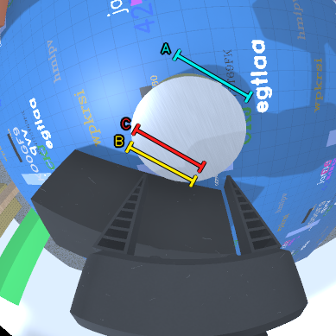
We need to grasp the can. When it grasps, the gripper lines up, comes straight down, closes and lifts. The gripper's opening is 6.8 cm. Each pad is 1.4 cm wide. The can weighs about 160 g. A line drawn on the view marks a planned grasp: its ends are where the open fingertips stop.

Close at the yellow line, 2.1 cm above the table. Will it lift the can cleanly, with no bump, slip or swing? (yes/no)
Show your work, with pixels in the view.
Open fingertips: (129, 147) and (193, 181)
Way in: clear.
The fingers overlap it by 1.4 cm from their tips.
They only catch its edge, so the first finger pushes it aside.
Answer: no
